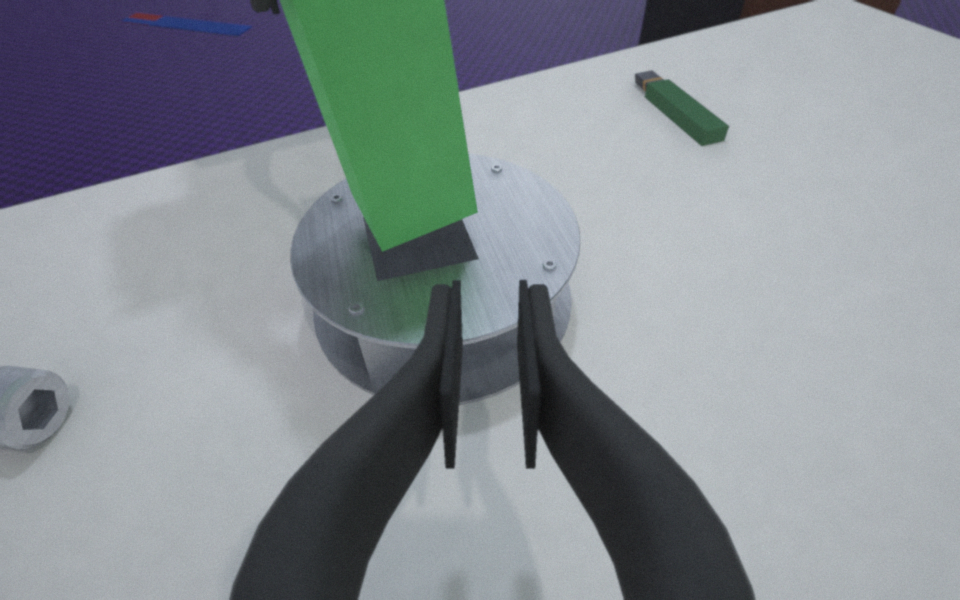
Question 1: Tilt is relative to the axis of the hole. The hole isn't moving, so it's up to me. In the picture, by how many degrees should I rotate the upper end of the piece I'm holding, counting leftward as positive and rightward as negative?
-6°

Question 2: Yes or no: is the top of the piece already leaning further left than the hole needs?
yes

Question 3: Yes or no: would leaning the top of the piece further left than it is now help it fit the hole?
no

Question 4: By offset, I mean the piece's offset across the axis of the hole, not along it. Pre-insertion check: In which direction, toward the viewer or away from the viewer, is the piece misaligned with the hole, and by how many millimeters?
Away from the viewer, 6.5 mm

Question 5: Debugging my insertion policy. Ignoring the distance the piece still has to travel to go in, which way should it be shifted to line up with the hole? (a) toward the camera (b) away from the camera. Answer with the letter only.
a

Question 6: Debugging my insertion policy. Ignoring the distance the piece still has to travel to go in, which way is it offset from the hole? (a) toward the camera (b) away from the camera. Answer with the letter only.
b

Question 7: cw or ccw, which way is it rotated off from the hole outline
ccw

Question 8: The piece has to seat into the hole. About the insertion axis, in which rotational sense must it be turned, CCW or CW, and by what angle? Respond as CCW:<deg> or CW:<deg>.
CW:9
